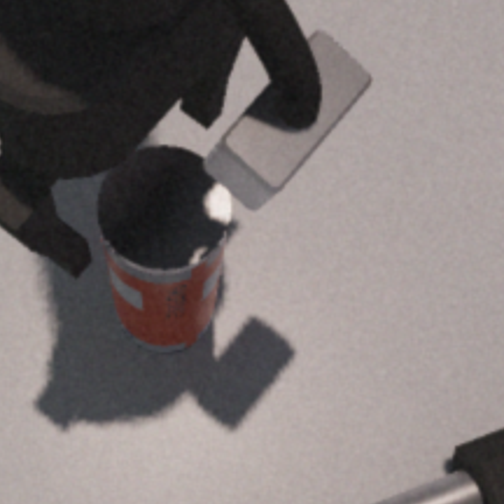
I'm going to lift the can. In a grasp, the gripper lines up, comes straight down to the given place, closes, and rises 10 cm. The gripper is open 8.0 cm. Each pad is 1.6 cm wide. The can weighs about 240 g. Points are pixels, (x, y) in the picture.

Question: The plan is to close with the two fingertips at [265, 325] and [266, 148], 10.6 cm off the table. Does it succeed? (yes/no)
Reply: no
